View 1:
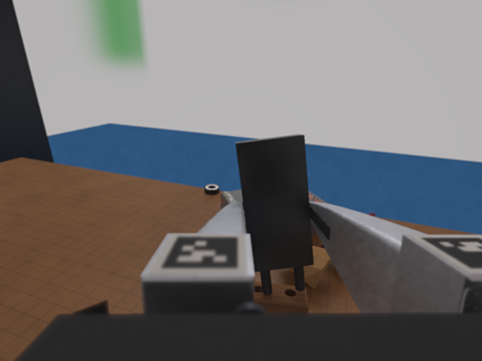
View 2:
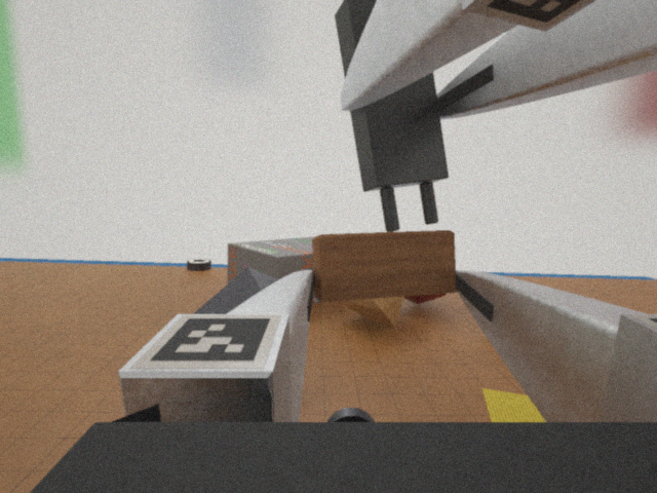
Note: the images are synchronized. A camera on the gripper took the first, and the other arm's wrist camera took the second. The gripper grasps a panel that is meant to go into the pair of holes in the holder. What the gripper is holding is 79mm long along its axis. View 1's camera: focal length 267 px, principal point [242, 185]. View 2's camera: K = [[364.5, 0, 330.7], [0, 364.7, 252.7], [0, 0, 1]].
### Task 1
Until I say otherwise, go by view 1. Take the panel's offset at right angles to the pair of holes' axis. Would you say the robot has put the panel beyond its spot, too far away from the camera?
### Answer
No
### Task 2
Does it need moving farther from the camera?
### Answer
Yes.
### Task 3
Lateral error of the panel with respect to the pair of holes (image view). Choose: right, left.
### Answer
Right
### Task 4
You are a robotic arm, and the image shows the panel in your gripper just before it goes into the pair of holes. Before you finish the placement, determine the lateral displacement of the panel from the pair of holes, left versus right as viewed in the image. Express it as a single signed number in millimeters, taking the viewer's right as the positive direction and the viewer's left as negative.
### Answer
+5.1 mm
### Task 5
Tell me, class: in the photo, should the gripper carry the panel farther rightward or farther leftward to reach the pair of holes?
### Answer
It should carry it farther leftward.
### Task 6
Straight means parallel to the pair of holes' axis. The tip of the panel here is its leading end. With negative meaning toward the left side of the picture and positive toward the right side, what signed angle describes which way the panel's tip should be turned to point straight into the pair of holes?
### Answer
-8°
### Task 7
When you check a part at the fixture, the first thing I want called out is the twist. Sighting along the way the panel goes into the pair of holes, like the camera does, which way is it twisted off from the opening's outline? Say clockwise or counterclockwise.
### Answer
counterclockwise
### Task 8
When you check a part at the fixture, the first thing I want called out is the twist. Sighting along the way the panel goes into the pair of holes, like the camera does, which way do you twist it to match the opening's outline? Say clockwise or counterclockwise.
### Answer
clockwise
